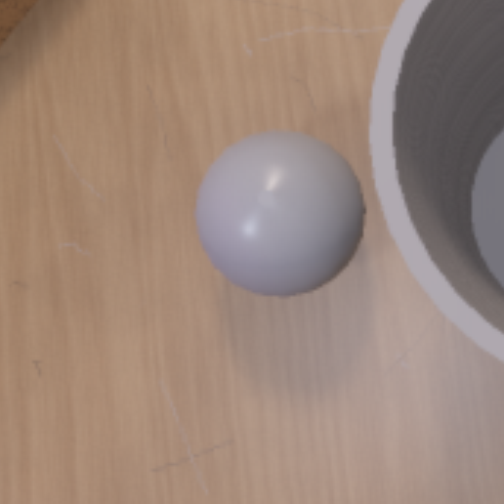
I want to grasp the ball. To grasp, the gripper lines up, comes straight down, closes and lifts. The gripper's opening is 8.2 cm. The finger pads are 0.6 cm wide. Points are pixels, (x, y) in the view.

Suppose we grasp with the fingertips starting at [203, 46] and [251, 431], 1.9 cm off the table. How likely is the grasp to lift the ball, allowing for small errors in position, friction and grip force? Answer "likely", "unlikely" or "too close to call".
too close to call
